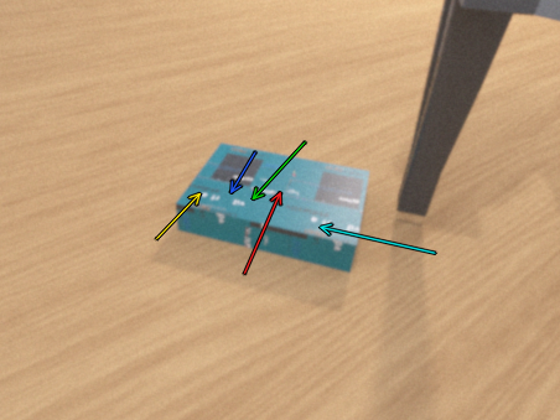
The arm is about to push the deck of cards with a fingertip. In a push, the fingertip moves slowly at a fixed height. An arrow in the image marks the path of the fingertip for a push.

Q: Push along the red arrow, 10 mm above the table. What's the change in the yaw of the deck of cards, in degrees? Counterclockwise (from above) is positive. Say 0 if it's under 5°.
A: 0
